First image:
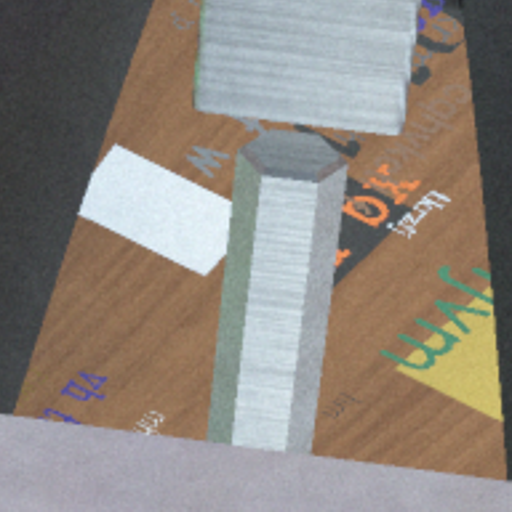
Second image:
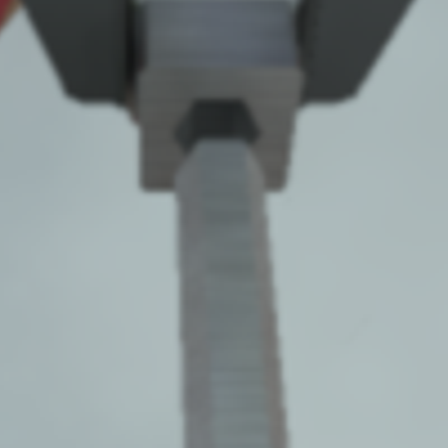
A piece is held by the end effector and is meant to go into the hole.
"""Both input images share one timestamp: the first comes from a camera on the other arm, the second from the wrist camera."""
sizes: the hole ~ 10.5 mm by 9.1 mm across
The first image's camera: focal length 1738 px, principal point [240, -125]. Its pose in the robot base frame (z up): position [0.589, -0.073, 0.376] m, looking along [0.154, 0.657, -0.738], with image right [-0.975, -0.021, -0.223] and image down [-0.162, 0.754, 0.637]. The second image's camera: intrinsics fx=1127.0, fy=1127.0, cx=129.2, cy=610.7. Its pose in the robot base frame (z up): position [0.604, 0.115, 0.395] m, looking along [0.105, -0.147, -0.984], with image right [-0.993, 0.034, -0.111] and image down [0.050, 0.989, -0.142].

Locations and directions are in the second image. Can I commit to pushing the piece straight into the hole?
Yes. It's lined up and straight, so guide it straight in.

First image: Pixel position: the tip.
[293, 150]

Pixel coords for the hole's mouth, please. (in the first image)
[301, 81]

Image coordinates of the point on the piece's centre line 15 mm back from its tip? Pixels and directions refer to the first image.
[276, 295]

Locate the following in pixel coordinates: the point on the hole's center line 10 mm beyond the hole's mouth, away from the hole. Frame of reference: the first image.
[289, 181]

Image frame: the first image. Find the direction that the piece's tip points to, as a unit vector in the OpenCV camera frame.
[0.09, -0.94, -0.32]

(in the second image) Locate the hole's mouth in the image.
[216, 133]

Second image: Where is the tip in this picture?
[219, 172]

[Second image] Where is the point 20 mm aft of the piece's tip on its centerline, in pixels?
[227, 299]

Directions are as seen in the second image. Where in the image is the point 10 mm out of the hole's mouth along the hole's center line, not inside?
[220, 190]

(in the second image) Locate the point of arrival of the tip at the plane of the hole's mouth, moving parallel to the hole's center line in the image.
[216, 133]

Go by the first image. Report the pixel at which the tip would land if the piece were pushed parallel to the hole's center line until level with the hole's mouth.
[301, 81]
